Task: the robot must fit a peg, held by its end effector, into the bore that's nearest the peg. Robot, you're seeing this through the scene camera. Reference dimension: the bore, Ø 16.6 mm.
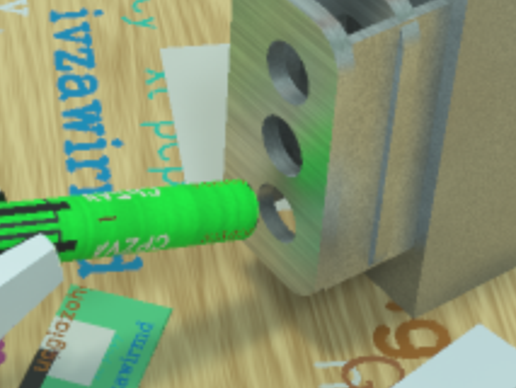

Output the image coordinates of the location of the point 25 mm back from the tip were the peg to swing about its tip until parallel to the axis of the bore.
(157, 246)
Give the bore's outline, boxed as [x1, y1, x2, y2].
[257, 183, 296, 243]
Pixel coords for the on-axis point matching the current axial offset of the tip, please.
(251, 225)
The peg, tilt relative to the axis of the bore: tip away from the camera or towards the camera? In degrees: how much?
12 degrees away
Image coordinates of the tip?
(239, 209)
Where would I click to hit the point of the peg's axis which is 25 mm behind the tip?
(159, 218)
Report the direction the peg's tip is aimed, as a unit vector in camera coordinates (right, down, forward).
[0.85, -0.10, 0.52]
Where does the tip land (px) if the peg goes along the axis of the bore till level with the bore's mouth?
(264, 197)
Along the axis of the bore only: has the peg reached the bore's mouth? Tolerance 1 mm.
no
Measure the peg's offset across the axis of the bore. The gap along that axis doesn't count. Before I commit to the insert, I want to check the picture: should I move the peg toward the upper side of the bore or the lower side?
Move it toward the lower side in the picture.
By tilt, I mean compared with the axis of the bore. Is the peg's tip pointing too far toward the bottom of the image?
Yes
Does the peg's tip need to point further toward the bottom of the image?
No
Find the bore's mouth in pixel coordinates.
(276, 213)
